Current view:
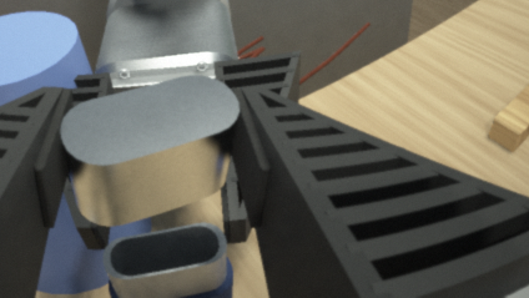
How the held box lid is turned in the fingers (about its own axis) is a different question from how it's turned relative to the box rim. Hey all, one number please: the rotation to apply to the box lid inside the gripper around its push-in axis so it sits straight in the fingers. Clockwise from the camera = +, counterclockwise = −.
21.2°
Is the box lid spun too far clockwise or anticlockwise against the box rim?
anticlockwise
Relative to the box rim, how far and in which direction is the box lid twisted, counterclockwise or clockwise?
It's twisted 12.3° counterclockwise.
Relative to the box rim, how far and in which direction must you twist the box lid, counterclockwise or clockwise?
Twist it 12.3° clockwise.
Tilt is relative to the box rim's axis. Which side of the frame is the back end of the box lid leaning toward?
Right
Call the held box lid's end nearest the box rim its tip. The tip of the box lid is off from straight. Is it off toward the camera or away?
away
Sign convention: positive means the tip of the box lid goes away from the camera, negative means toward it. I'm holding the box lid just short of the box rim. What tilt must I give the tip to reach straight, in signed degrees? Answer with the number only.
-3.9
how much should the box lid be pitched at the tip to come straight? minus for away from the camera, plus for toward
+3.9°
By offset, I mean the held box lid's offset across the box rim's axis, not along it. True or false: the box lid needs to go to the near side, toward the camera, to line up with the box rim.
True
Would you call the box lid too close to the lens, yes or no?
No
